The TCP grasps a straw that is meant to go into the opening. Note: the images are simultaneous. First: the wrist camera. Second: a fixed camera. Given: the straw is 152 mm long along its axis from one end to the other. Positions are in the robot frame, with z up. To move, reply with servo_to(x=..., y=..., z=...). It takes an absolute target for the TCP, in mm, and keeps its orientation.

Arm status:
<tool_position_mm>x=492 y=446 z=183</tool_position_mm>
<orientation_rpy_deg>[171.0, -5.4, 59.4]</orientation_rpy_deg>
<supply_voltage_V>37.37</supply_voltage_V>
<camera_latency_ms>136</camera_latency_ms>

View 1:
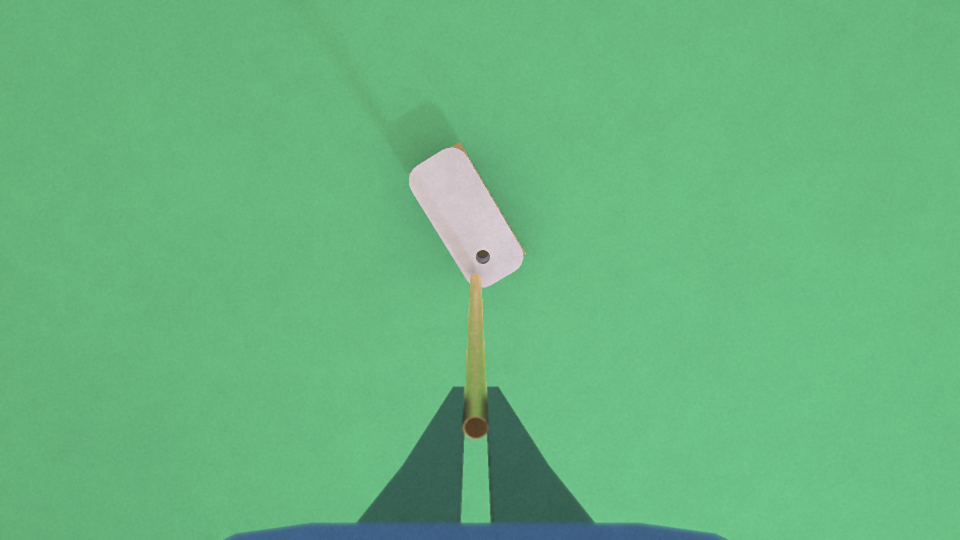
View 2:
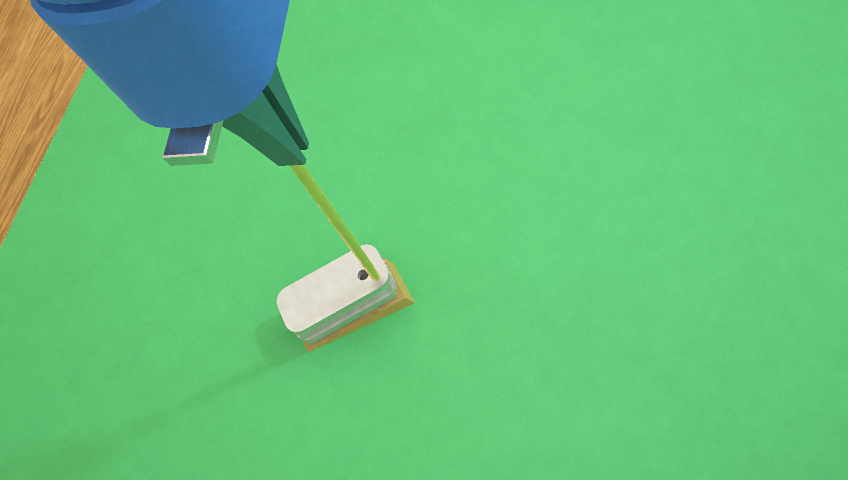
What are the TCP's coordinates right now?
x=492 y=446 z=183

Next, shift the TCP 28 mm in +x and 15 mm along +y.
servo_to(x=520, y=461, z=183)
